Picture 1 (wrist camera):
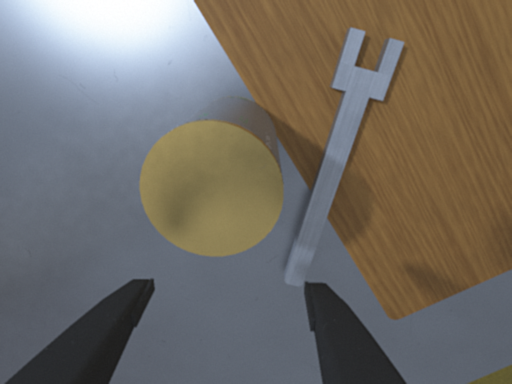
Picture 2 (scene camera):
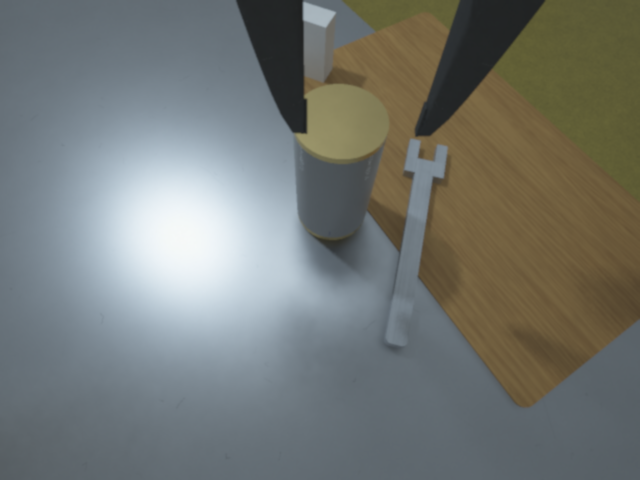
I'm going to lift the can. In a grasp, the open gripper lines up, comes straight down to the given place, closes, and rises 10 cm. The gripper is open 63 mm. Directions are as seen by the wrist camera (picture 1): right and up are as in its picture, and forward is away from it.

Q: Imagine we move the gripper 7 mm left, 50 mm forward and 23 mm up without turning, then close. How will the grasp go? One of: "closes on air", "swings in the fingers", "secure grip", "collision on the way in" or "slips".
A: slips

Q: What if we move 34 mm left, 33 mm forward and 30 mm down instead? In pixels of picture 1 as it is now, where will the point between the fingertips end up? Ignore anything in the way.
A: [168, 326]

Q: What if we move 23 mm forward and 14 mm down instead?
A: [232, 301]

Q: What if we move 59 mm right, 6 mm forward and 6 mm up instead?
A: [365, 266]

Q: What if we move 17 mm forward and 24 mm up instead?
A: [231, 223]
